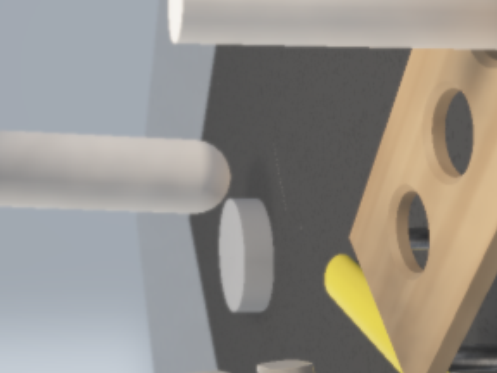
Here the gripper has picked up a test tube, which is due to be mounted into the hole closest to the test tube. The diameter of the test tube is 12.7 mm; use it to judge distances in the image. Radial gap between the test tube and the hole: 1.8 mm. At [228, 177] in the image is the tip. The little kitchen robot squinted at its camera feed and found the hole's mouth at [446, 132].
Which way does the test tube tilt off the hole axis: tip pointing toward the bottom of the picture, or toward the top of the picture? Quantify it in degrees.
2° down
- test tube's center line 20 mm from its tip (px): [115, 173]
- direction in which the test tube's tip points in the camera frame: [0.99, 0.06, 0.13]
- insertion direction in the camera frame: [0.99, 0.02, 0.12]
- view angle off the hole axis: 62°
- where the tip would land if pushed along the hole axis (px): [447, 177]
